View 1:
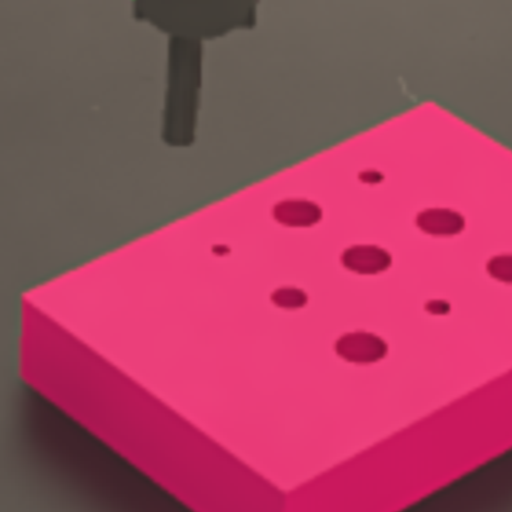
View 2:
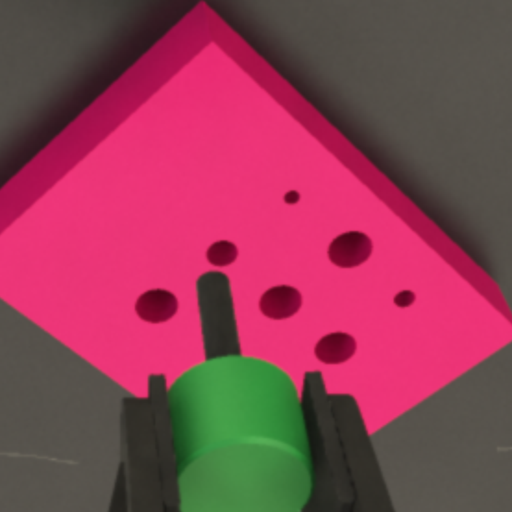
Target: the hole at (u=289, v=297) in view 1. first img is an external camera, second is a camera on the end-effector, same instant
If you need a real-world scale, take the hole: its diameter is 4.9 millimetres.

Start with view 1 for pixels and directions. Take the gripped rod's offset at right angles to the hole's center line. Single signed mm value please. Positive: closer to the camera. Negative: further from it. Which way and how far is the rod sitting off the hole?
5

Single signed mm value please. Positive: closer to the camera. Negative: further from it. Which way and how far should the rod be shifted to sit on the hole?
-5

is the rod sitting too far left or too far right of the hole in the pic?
too far left

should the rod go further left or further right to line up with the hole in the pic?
further right

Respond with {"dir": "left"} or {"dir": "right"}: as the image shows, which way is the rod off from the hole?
{"dir": "left"}

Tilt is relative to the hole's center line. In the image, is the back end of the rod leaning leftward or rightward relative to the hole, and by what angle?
Rightward, 2°

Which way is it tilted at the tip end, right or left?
left
